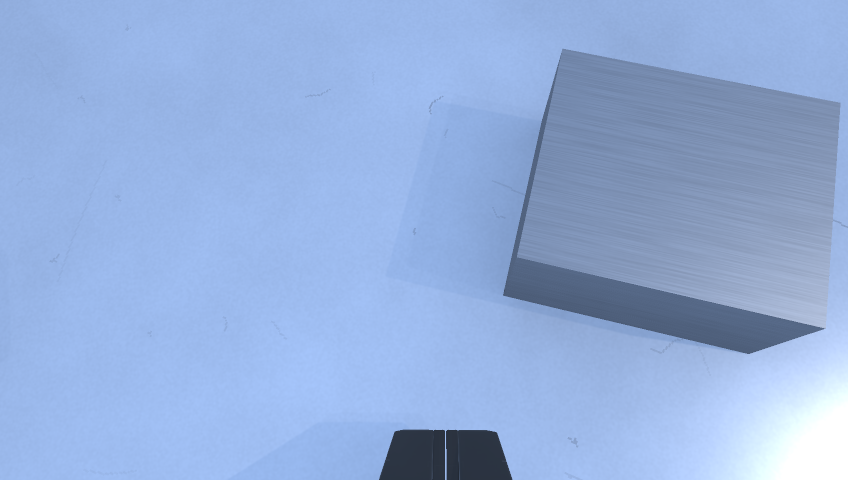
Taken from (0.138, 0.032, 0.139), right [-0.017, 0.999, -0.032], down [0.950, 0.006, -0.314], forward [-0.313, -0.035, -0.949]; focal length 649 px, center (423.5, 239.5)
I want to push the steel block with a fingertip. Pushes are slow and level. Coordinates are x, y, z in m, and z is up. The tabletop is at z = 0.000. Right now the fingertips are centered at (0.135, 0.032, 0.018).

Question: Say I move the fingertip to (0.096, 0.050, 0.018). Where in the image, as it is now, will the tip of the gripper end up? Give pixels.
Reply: (539, 232)

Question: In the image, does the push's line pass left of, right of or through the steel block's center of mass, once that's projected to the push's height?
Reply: Left of it

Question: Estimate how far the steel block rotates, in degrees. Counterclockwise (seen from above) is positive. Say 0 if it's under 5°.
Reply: -11
